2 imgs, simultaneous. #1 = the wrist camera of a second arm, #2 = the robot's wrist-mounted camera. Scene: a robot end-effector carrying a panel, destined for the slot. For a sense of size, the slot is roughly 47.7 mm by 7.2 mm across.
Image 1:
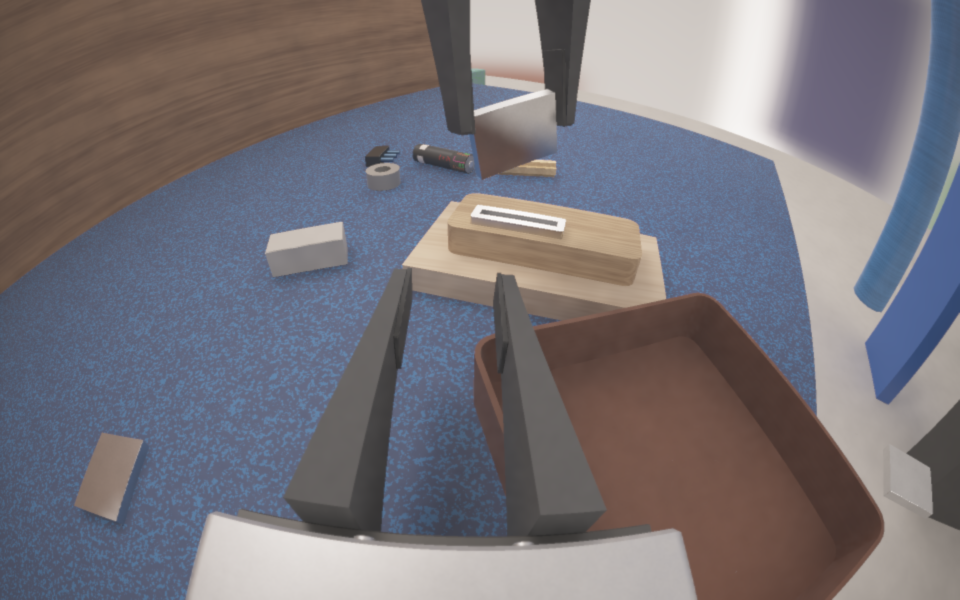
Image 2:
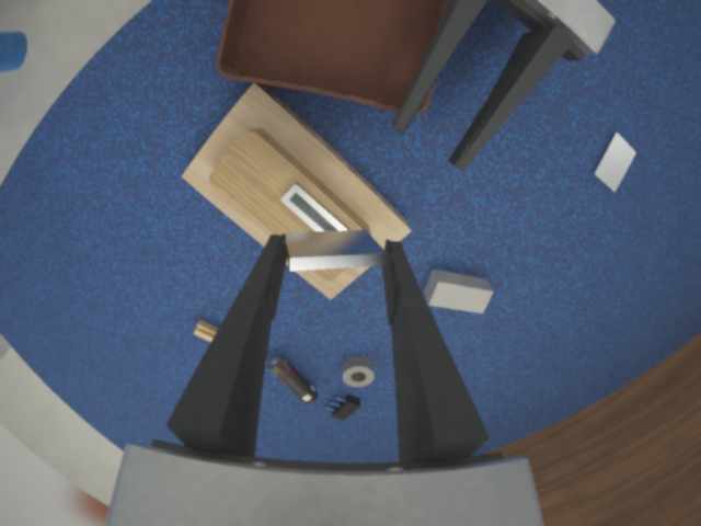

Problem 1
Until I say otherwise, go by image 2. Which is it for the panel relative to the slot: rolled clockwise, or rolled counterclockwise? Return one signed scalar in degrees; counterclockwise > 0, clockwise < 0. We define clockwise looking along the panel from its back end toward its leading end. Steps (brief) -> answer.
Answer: Across its leading end, its midline runs from (284, 237) to (365, 234)
Matched to the slot, that would run from (294, 210) to (354, 259)
So it's rolled about 41° counterclockwise
Answer: 41
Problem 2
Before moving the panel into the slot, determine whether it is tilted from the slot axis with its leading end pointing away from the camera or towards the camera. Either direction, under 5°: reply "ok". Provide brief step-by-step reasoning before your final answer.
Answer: Leading end at (325, 236)
30 mm back along its center line: (336, 256)
If it were straight, that would be at (322, 262)
The difference has a component of 6.9 px towards the camera
At about 1.79 px/mm, that's 6.9 / 1.79 = 3.9 mm
Its back end leans asin(3.9 / 30) = 7° that way, so its leading end points away from the camera
Answer: Away
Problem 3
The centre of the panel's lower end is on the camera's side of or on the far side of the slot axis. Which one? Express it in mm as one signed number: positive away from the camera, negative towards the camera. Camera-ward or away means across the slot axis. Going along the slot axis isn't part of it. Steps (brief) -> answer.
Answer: Image 2: leading end at (325, 236), slot at (318, 219)
Image 1: leading end at (518, 163), slot at (518, 217)
Let g be the gap along the axis, d the offset away from image 2's camera, and s the offset to the right in image 2
s ≈ 6.0 mm
In image 2 it looks 8.7 mm out along the axis: 0.39 g + 0.92 d - 0.03 s = 8.7
In image 1 it looks 29.7 mm out along the axis: 0.88 g + 0.42 d - 0.2 s = 29.7
Solving: g = 38.2 mm, d = -6.6 mm
Answer: -6.6
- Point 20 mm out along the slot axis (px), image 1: (521, 187)
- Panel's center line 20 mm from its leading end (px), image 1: (514, 130)
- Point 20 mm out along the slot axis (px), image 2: (316, 231)
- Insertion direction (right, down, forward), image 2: [-0.03, -0.49, 0.87]
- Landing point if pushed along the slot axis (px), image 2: (328, 212)
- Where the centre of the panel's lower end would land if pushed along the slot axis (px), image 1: (513, 223)
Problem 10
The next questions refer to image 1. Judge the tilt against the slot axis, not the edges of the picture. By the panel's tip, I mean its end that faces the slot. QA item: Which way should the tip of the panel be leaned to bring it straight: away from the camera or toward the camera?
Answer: The tip should be leaned 12° toward the camera.
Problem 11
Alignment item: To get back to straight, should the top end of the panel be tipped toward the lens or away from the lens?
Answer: The top end should be tipped 12° away from the lens.
